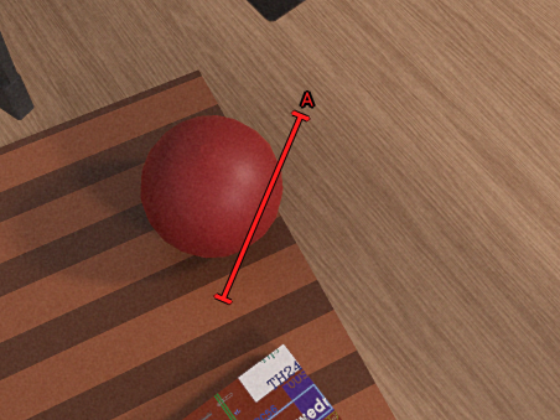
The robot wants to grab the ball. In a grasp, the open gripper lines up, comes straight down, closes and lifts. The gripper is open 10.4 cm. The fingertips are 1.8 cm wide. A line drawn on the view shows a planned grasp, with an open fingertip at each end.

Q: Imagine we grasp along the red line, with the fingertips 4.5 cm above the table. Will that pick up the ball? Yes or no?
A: No
